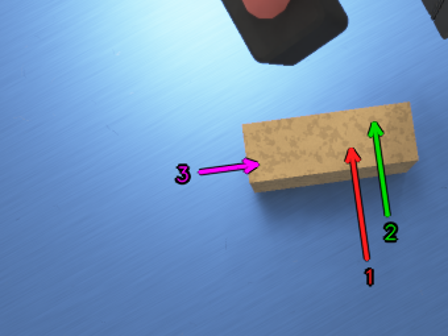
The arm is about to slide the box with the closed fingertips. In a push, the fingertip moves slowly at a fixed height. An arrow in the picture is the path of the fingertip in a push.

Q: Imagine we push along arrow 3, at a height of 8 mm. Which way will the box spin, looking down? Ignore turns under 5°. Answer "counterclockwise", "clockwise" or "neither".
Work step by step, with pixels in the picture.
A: The push goes from (200, 172) to (256, 164).
In the picture, it goes mostly right.
The center of mass is at (328, 149). Projected to the push's height, it's at (327, 153).
The push's line passes through the center of mass.
Pushing right, through the center of mass, slides it with almost no turn.
Answer: neither
